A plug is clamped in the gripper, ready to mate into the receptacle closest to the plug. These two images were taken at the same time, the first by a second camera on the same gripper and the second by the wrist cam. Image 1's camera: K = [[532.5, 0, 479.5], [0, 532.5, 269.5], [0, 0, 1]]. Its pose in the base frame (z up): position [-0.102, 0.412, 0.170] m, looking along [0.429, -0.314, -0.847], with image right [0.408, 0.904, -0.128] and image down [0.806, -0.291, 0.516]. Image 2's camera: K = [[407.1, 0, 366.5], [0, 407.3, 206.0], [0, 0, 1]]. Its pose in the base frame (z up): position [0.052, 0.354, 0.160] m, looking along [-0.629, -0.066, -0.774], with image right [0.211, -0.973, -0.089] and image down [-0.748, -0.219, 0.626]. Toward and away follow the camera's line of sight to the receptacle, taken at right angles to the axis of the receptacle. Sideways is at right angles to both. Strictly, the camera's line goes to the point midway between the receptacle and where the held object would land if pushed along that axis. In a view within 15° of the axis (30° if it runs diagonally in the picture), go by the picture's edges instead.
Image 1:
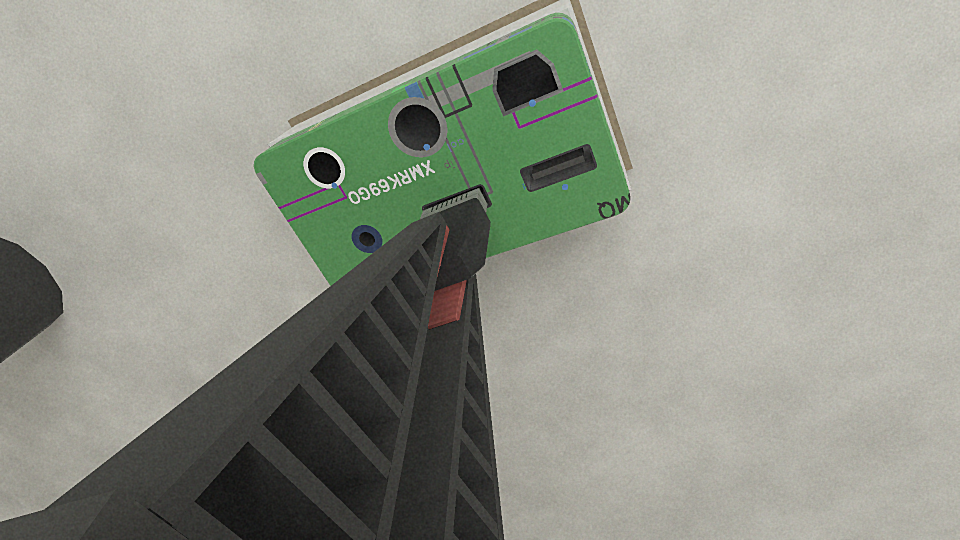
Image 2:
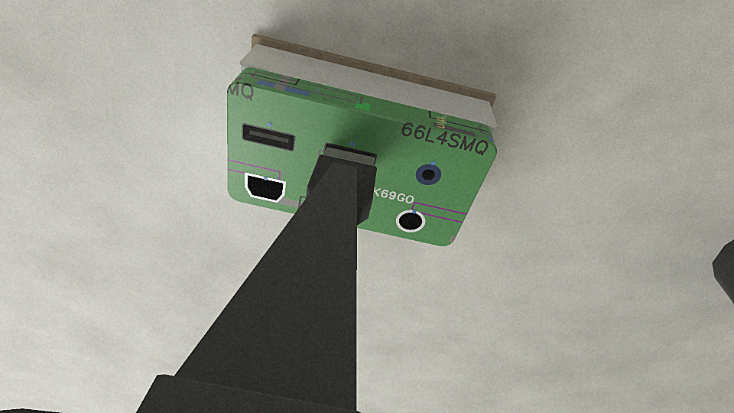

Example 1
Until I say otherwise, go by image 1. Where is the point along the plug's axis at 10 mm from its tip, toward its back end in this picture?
(450, 222)
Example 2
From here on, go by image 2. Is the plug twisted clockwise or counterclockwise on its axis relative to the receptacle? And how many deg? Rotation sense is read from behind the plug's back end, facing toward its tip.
1.5° counterclockwise
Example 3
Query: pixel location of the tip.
(349, 158)
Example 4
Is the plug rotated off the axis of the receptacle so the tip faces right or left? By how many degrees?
0.8° right
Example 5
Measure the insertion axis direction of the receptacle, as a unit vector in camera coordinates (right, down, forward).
[0.09, -0.63, 0.77]
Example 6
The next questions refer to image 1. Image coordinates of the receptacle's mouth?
(456, 206)
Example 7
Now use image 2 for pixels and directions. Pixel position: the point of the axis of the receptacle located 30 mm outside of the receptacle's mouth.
(339, 198)
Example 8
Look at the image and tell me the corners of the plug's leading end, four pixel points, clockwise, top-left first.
(326, 146), (374, 157), (371, 170), (324, 160)
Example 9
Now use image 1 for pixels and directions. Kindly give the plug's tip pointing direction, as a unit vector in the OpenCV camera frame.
[0.09, -0.57, 0.82]
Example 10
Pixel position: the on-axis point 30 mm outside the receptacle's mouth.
(439, 249)
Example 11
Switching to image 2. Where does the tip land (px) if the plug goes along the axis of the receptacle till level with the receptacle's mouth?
(349, 156)
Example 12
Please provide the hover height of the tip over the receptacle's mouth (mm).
1.4
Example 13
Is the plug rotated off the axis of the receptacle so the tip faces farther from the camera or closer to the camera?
Farther
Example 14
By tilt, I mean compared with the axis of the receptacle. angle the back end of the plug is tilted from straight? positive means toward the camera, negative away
+4.1°
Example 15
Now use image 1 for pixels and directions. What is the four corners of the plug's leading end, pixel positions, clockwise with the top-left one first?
(422, 210), (478, 187), (487, 204), (432, 226)
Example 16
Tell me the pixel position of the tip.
(454, 207)
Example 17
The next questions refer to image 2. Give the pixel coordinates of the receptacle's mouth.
(349, 156)
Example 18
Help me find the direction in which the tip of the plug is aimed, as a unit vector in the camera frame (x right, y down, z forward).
[0.09, -0.57, 0.82]
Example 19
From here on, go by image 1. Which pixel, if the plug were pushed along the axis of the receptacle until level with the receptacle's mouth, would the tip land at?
(455, 205)
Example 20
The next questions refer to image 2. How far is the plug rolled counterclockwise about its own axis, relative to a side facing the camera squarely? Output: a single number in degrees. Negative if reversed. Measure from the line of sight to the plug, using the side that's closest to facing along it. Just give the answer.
3.0
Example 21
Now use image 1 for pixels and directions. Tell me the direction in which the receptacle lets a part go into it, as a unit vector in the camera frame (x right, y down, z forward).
[0.13, -0.52, 0.85]
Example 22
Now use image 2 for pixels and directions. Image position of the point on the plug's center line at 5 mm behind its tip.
(348, 164)
